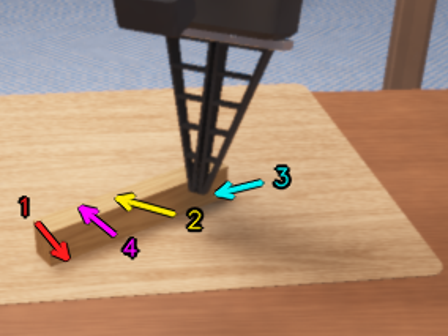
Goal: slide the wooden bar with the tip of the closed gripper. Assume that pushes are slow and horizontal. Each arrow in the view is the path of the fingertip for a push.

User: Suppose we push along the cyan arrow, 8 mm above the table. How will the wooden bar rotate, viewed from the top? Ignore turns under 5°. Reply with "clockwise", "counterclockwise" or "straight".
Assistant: straight
